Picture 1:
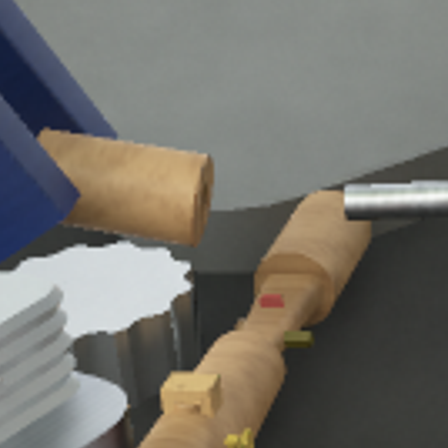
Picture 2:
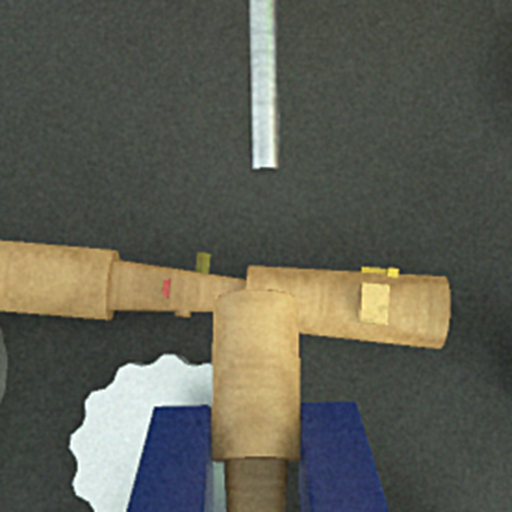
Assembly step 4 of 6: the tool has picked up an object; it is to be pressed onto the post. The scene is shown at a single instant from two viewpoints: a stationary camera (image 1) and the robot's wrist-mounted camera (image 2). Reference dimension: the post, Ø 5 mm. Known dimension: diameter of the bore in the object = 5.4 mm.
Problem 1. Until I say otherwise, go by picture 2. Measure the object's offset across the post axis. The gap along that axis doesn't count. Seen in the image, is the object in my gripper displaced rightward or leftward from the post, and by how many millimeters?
Leftward, 2 mm
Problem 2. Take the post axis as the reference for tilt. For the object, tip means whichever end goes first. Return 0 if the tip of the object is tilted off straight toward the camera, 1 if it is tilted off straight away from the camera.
1
